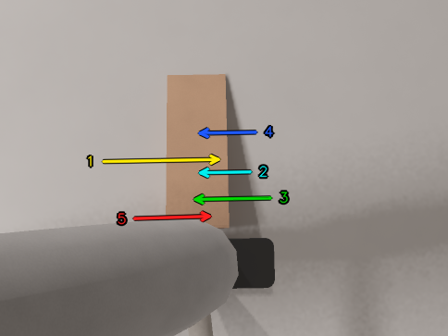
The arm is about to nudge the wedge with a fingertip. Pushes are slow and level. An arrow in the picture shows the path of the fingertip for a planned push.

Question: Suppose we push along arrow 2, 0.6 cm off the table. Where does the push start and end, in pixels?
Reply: From [250, 171] to [200, 172]

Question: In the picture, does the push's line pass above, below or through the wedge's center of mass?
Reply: Through it

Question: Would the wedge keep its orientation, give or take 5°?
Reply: Yes
